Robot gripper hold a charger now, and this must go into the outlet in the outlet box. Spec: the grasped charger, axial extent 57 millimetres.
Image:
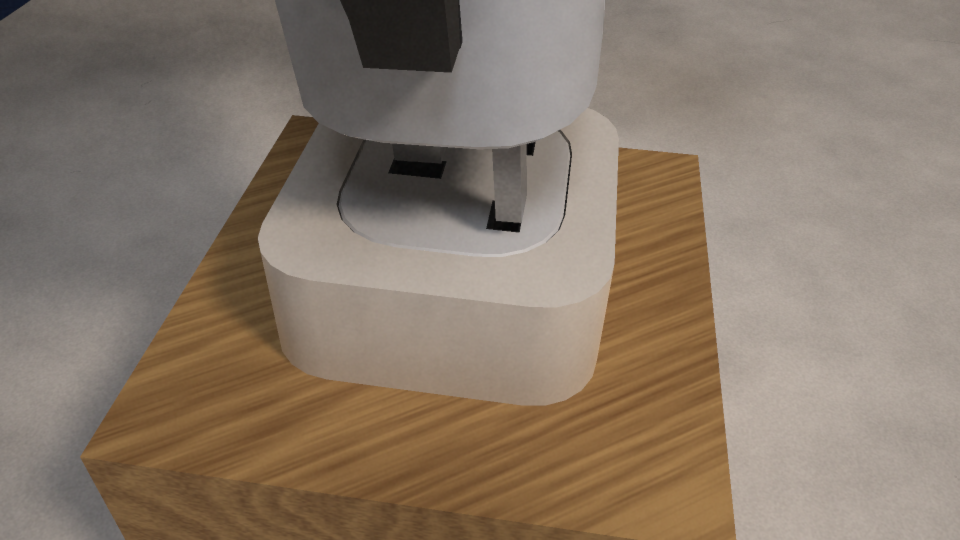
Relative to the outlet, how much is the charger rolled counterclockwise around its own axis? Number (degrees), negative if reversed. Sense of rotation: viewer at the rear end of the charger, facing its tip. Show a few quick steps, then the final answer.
Across its tip, its midline runs from (397, 154) to (533, 164)
Matched to the outlet, that would run from (397, 155) to (533, 163)
So it's rolled about 1° clockwise
Answer: -1
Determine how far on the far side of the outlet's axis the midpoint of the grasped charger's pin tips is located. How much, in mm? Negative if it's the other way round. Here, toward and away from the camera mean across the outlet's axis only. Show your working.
Tip at (464, 159), outlet at (459, 171)
Gap along the axis ≈ 5.2 mm
Pushed straight in, it lands at (464, 184)
Its miss has a component of 13.0 px to the near side
Scale that way ≈ 3.39 px/mm
Offset = 13.0 / 3.39 = 3.8 mm
Answer: -3.8
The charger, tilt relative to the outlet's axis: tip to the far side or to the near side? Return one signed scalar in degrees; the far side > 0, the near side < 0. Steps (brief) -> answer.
Tip at (464, 159)
10 mm back along its center line: (460, 110)
If it were straight, that would be at (465, 106)
The difference has a component of 3.7 px to the near side
At about 3.3 px/mm, that's 3.7 / 3.3 = 1.1 mm
Its rear end leans asin(1.1 / 10) = 6° that way, so its tip points to the far side
Answer: +6
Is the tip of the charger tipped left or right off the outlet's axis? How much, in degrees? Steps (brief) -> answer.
Tip at (464, 159)
10 mm back along its center line: (460, 110)
If it were straight, that would be at (465, 106)
The difference has a component of 4.7 px left
At about 6.33 px/mm, that's 4.7 / 6.33 = 0.7 mm
Its rear end leans asin(0.7 / 10) = 4° that way, so its tip points right
Answer: right, 4°
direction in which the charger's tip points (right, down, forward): [0.06, 0.66, 0.75]
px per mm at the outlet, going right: 5.7
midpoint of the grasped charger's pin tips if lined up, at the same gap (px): (459, 146)
